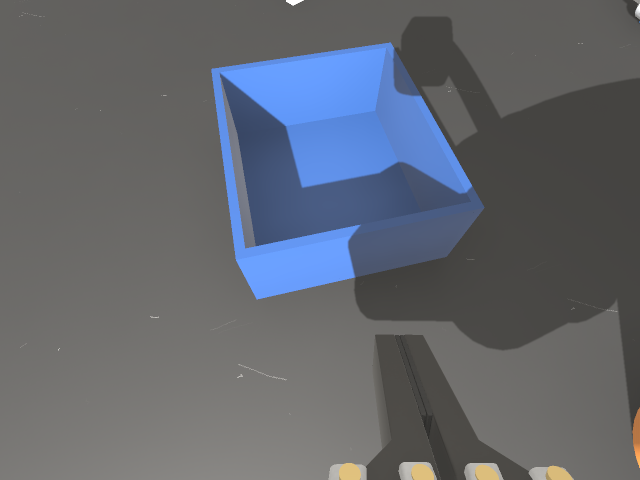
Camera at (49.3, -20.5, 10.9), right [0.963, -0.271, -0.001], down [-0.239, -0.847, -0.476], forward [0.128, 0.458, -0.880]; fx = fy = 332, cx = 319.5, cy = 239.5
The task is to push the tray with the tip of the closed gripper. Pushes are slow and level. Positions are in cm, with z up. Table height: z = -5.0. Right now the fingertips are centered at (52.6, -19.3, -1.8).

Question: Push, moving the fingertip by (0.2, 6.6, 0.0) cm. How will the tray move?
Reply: It slides along with almost no turn.

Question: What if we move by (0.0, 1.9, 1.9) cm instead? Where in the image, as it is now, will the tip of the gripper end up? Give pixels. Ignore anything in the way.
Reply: (387, 288)
